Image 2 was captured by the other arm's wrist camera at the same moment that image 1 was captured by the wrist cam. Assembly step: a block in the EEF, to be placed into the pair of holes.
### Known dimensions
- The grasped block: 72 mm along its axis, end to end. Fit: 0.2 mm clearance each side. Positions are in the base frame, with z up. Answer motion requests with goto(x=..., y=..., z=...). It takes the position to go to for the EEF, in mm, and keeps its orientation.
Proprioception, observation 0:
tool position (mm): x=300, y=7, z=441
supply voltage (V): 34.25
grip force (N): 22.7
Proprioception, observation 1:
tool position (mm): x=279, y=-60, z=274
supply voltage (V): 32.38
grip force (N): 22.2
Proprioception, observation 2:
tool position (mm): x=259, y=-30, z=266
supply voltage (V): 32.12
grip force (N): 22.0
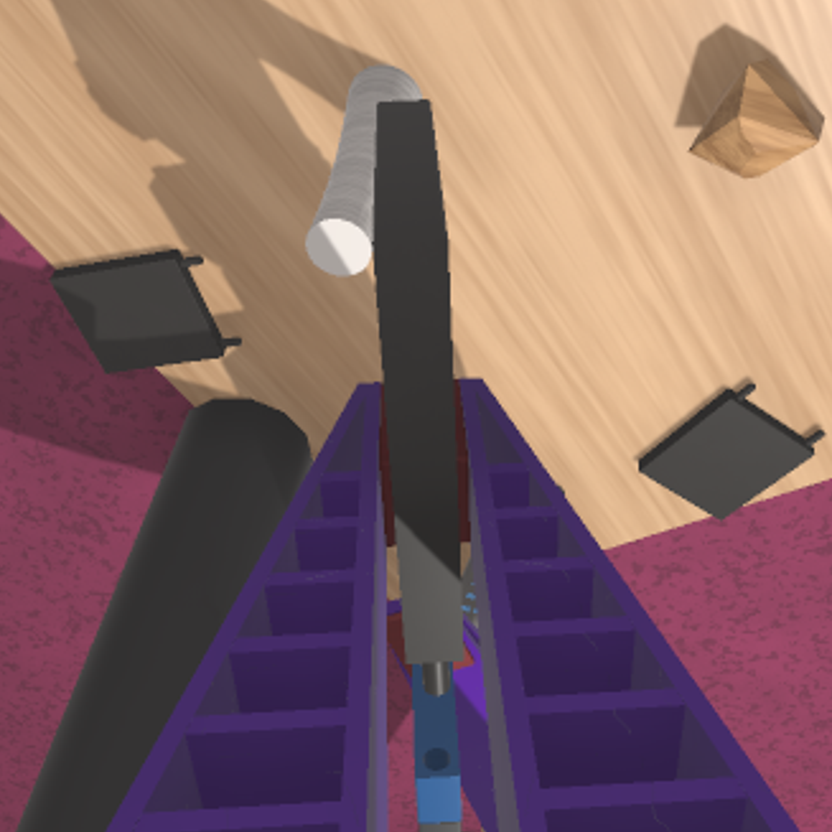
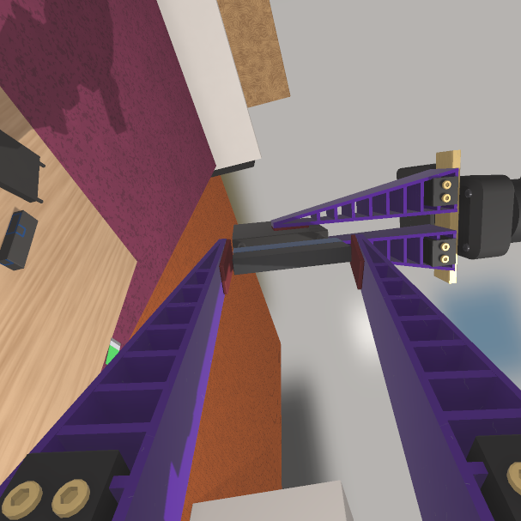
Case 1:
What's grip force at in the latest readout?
22.0 N

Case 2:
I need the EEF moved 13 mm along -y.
goto(x=259, y=-43, z=266)

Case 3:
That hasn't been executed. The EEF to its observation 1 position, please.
goto(x=279, y=-60, z=274)
